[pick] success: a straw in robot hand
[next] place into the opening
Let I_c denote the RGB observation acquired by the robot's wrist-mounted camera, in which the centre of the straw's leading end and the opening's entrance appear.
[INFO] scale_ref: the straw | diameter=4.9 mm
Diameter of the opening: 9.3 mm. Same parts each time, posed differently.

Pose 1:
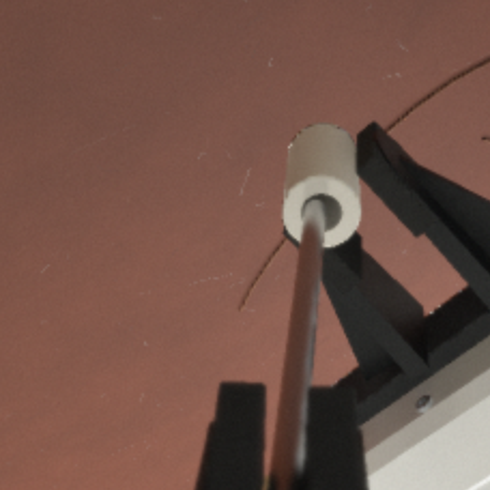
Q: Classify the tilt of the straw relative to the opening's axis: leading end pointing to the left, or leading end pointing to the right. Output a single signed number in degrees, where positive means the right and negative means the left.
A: 2
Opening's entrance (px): (321, 213)
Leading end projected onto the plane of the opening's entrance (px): (315, 209)

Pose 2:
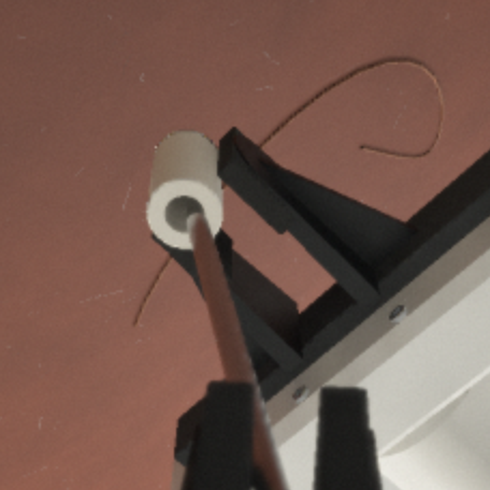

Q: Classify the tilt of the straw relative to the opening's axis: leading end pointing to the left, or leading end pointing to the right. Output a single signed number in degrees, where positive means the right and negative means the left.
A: -6
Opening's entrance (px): (184, 214)
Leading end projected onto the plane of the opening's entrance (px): (197, 206)

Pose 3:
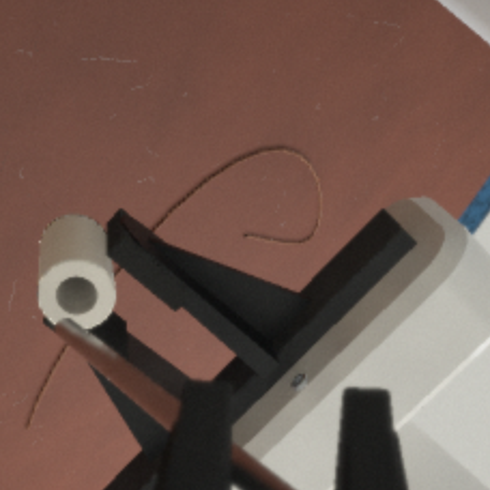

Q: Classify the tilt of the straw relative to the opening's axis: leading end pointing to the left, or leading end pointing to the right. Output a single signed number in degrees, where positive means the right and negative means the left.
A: -15
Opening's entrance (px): (76, 295)
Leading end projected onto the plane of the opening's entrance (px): (65, 314)

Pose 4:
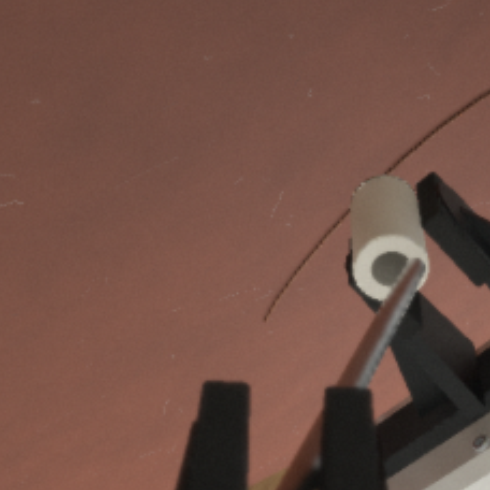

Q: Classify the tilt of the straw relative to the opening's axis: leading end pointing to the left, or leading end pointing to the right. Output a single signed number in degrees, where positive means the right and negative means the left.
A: 13
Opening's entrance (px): (391, 269)
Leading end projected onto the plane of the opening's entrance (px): (413, 257)

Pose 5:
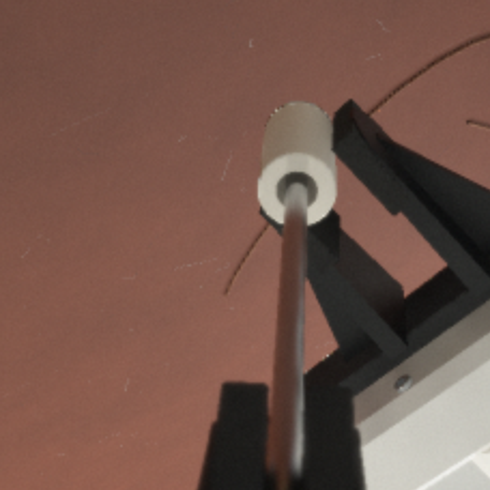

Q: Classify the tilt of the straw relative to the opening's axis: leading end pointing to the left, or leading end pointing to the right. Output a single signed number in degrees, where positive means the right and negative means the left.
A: 0
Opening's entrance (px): (296, 191)
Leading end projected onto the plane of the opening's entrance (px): (296, 191)

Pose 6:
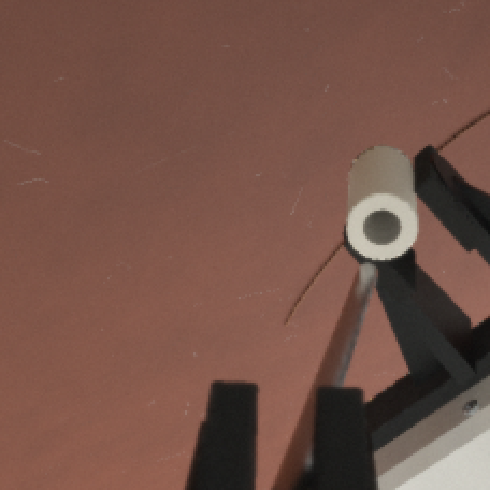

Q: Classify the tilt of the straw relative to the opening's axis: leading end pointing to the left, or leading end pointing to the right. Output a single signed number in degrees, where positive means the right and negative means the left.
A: 6
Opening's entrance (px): (382, 227)
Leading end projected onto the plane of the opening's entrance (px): (368, 238)

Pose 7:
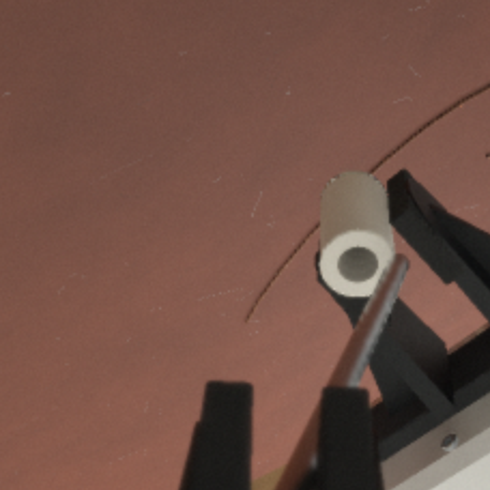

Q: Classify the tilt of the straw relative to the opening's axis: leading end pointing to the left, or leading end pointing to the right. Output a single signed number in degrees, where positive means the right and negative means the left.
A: 11
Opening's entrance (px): (357, 264)
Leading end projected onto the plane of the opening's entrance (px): (398, 257)

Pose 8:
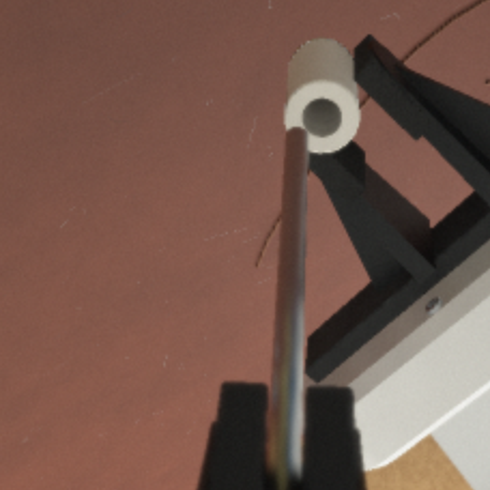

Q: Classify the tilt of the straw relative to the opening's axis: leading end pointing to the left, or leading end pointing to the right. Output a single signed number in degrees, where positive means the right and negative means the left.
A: 0
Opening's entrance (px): (322, 117)
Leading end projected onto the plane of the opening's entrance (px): (298, 101)
